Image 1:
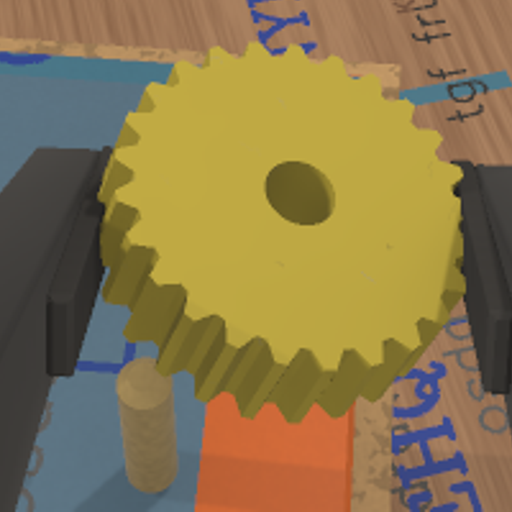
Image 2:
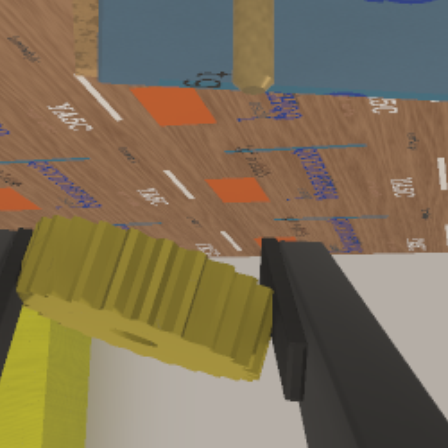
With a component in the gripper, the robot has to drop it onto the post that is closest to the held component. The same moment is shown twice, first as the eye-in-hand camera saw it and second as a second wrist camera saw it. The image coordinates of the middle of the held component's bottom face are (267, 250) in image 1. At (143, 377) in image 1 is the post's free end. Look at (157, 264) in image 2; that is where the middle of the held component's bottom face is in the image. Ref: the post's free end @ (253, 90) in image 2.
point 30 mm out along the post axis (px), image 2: (253, 333)
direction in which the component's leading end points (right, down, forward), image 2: [0.31, -0.88, 0.36]
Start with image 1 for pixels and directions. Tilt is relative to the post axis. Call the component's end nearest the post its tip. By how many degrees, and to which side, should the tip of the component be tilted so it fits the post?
16° to the right
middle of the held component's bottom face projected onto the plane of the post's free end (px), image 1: (264, 380)
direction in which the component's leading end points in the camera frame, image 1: [-0.30, 0.67, 0.68]
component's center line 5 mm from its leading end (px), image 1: (285, 218)
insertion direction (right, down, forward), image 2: [0.04, -0.93, 0.38]
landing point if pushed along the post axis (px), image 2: (163, 87)
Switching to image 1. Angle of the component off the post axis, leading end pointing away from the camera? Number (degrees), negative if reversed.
1
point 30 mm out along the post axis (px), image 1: (127, 194)
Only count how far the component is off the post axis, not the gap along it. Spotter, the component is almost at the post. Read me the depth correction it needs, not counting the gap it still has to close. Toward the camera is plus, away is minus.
-1 mm
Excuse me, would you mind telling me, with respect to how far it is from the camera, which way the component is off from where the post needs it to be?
Too near the camera
